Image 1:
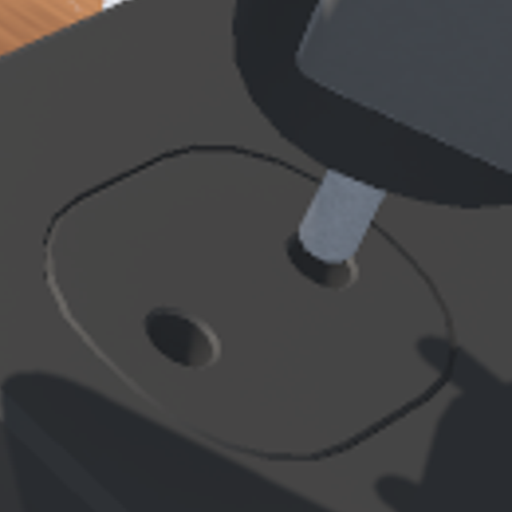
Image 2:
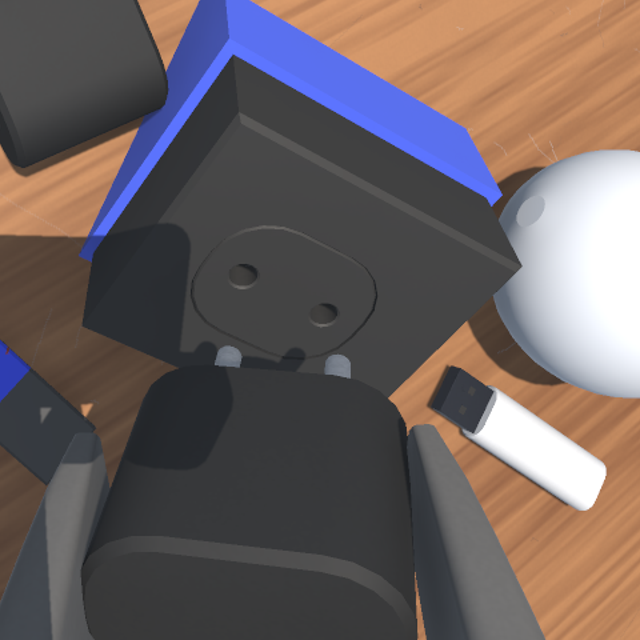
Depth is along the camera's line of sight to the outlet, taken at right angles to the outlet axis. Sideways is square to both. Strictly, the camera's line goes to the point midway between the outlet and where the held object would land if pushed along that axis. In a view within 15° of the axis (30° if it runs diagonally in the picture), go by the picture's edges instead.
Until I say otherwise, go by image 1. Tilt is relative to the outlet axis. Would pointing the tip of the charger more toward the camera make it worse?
No
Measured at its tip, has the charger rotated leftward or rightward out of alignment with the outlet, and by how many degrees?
Rightward, 4°
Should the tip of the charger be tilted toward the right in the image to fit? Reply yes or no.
no
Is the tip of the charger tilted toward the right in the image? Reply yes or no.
yes
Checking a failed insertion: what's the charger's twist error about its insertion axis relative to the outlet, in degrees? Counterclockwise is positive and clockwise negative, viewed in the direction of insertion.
35°
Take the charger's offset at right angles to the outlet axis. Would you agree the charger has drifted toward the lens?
Yes
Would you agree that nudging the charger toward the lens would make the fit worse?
Yes
